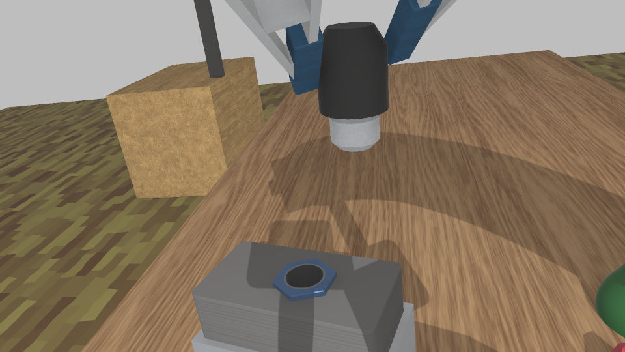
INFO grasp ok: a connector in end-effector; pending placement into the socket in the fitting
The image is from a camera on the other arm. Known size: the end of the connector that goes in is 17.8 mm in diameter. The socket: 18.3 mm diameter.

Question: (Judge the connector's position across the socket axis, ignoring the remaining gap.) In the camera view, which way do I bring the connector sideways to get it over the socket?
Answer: To the left

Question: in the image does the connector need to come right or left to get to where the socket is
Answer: left

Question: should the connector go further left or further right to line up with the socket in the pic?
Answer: further left

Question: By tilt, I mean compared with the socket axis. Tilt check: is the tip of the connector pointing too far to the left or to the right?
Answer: left

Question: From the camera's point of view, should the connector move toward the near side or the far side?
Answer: Toward the far side.

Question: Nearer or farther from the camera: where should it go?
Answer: farther
